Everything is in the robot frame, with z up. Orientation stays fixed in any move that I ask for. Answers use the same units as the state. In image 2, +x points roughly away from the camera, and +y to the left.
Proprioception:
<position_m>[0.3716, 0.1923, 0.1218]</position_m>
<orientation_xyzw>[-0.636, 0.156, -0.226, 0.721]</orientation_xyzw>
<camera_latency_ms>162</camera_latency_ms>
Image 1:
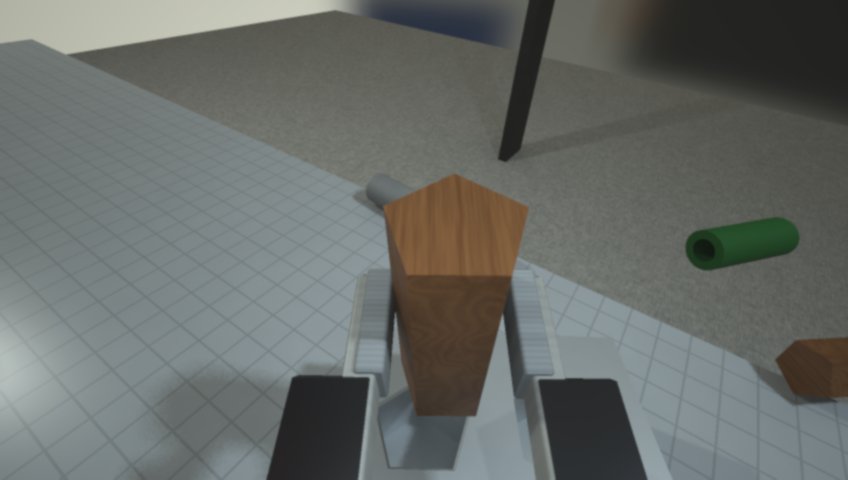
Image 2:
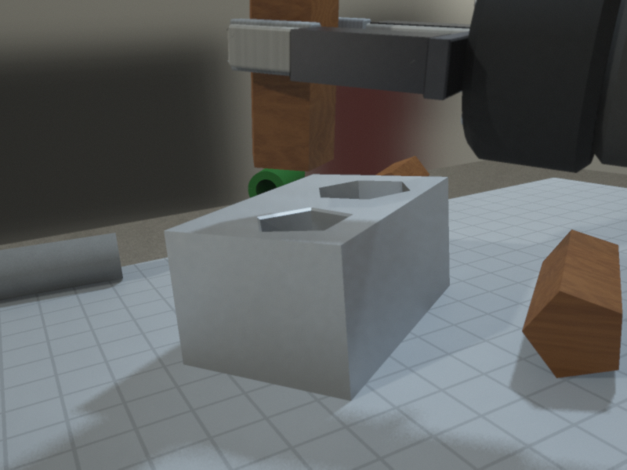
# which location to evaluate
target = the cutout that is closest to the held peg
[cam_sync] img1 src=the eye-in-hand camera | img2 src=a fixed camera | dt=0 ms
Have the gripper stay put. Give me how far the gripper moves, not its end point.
[0.0000, 0.0000, 0.0000]
